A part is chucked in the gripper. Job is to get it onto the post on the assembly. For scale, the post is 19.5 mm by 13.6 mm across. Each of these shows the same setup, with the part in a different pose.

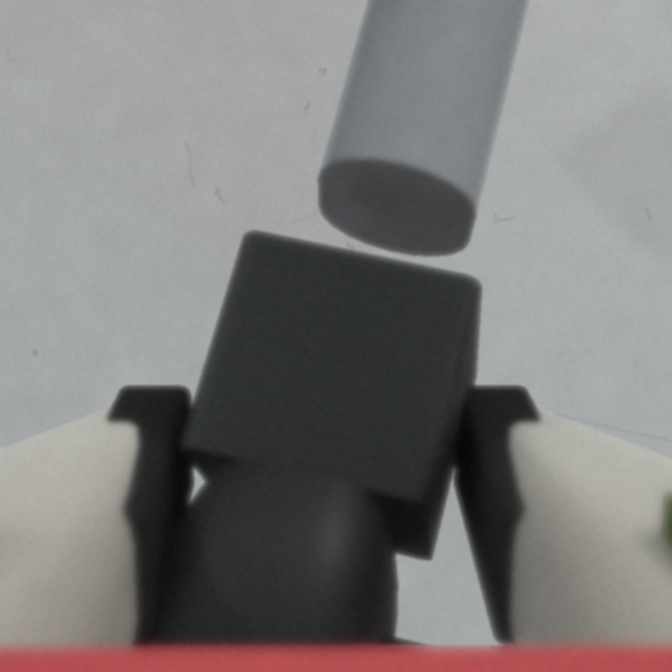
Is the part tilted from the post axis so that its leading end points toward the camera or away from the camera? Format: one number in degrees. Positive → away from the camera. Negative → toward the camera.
+1
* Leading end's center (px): (370, 308)
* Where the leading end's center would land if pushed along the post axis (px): (393, 222)
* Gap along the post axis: 8 mm

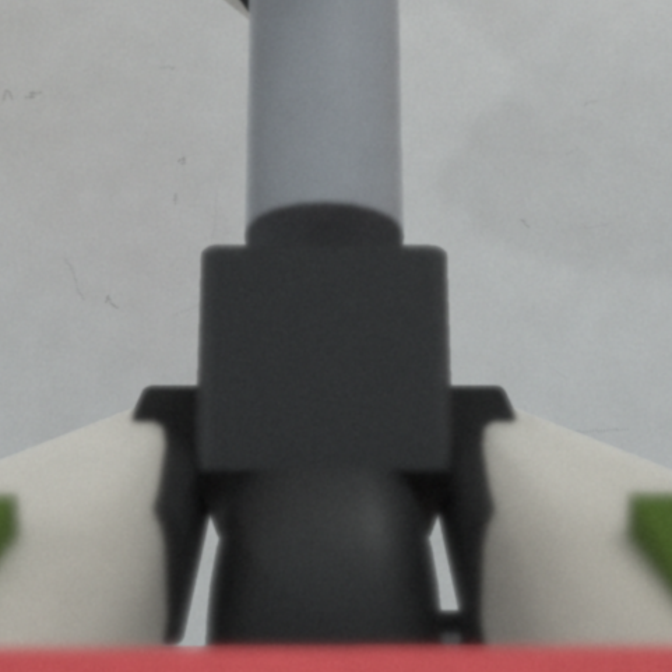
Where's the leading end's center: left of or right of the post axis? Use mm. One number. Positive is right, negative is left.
0
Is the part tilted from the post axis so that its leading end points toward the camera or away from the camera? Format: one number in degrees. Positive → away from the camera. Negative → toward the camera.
0
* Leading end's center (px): (324, 304)
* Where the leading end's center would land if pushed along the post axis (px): (324, 251)
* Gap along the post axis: 5 mm

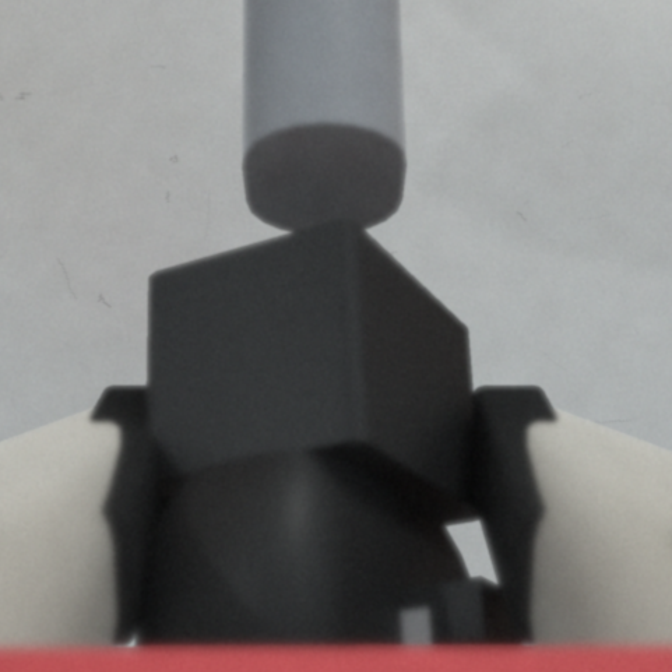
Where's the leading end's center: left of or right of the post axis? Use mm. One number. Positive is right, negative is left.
-1
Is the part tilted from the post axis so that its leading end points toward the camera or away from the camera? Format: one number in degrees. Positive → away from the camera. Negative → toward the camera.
+2
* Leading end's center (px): (316, 303)
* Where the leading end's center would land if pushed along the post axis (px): (315, 216)
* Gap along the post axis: 8 mm

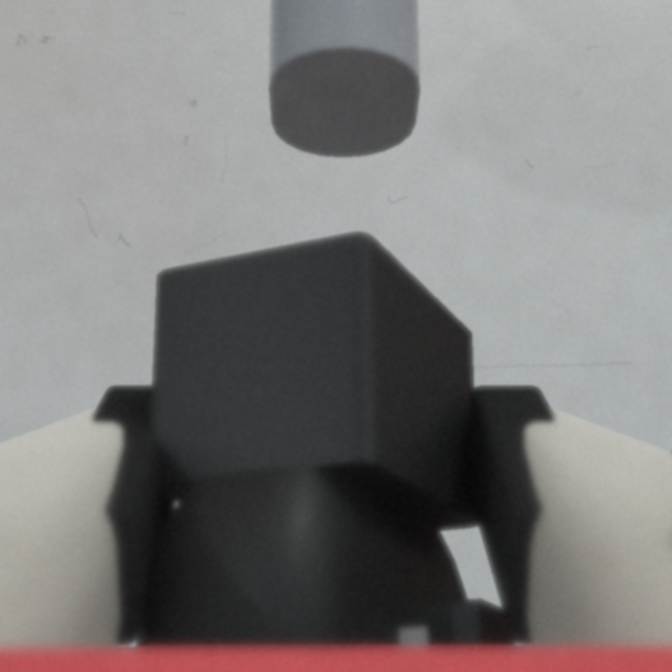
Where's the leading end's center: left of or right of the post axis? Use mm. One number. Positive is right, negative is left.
-2
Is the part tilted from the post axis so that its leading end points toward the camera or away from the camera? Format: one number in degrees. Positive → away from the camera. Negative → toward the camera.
0
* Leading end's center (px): (323, 304)
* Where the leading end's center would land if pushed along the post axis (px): (323, 99)
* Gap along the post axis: 20 mm

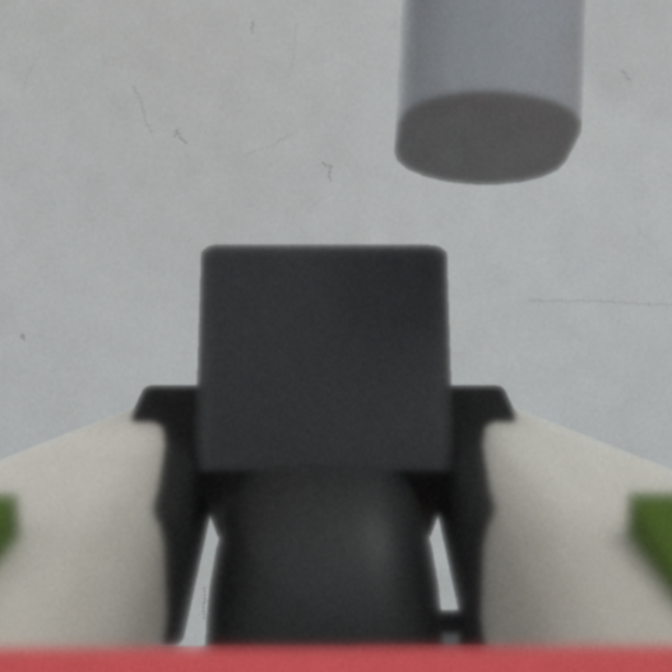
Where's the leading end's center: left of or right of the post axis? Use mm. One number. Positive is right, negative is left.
-12
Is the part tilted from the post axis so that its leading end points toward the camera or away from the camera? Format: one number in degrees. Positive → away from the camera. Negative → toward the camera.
+8
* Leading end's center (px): (324, 304)
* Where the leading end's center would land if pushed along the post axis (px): (331, 193)
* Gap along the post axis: 10 mm

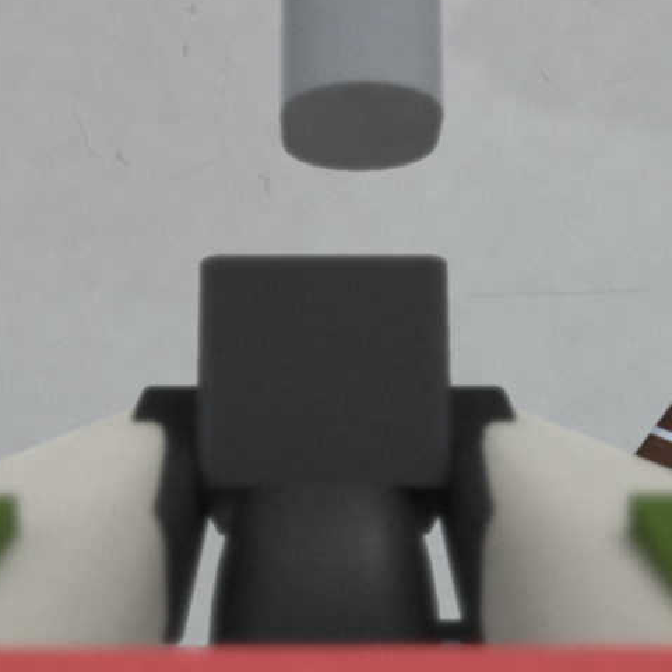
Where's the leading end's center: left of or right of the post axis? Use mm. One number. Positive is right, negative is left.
-3
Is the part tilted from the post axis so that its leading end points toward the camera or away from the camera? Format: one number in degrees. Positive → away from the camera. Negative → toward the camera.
+3
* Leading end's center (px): (323, 305)
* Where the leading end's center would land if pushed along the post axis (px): (323, 147)
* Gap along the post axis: 14 mm
